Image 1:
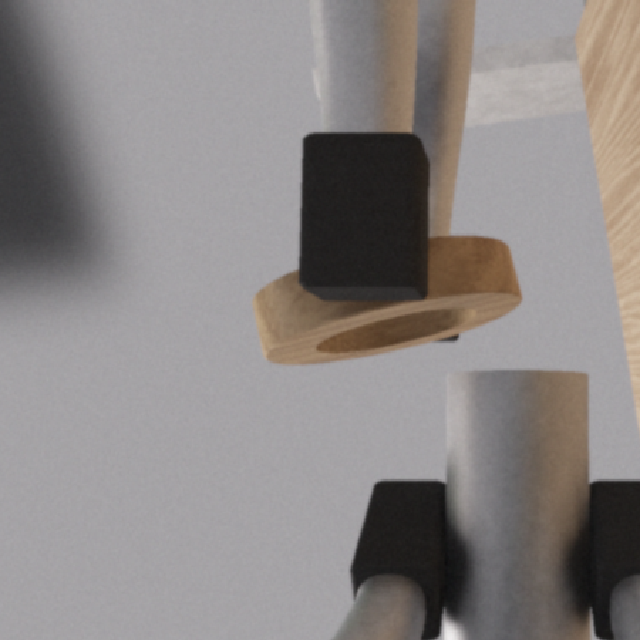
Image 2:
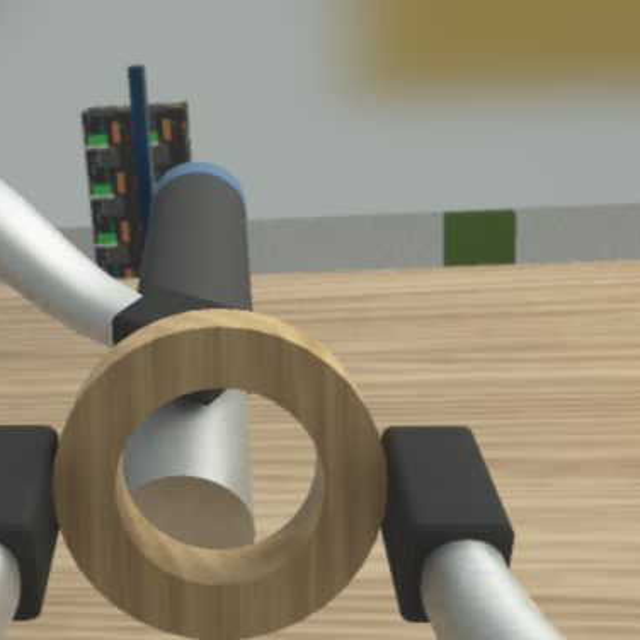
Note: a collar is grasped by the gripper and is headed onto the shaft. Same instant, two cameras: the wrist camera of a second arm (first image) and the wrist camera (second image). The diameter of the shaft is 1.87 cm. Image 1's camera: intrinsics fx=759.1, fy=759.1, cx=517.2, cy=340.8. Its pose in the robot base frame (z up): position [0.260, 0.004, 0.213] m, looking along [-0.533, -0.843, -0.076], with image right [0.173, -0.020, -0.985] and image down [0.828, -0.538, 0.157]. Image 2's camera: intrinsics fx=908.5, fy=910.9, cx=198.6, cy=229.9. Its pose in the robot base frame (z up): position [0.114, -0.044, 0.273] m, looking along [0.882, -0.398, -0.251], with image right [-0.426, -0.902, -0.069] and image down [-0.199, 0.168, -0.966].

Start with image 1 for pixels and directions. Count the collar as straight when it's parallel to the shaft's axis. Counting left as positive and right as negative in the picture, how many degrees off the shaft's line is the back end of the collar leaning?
14°
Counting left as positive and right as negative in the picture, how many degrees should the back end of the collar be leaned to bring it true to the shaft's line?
-14°
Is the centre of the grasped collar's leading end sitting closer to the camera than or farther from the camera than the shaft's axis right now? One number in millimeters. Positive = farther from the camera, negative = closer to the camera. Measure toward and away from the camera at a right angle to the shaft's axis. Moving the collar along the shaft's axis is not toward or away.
6.0
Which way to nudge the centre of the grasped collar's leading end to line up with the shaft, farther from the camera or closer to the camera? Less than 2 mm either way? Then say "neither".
Closer
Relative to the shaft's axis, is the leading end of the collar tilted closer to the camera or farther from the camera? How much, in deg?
Closer, 2 degrees
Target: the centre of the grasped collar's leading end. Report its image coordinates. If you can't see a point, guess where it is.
(397, 331)
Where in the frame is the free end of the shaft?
(517, 374)
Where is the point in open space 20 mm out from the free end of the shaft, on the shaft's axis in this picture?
(517, 226)
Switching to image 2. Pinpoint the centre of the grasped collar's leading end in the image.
(218, 459)
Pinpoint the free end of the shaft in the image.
(183, 533)
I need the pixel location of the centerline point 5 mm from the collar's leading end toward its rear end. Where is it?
(219, 478)
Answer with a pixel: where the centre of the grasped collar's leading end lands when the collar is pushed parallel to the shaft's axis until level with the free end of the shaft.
(218, 426)
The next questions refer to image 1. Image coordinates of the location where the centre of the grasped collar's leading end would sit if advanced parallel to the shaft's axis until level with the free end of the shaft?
(396, 376)
